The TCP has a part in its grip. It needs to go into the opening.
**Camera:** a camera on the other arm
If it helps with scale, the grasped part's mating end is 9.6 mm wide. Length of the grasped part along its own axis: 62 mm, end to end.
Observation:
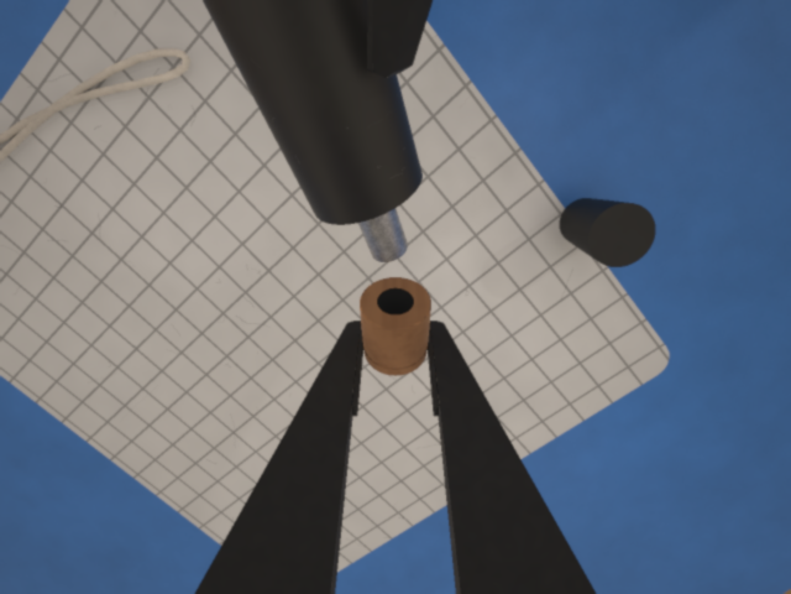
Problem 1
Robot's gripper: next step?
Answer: Swing the part's rear end 17° right and 3° to the near side, pivoting on its leading end. Shift the part 1.3 mm right. Then push it straight in.
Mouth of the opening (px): x=395, y=301
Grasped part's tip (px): x=390, y=250
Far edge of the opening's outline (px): x=395, y=287
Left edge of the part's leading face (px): x=373, y=254
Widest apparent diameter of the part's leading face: 36 px
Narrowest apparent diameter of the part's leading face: 21 px
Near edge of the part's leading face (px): x=389, y=261
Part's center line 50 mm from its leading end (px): x=302, y=22
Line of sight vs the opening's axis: 43°
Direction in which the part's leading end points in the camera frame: [0.29, 0.69, 0.66]
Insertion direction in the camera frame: [0.00, 0.69, 0.72]
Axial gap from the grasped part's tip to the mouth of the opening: 18.9 mm
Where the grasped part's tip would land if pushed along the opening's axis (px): x=390, y=301
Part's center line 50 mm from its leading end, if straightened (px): x=387, y=9
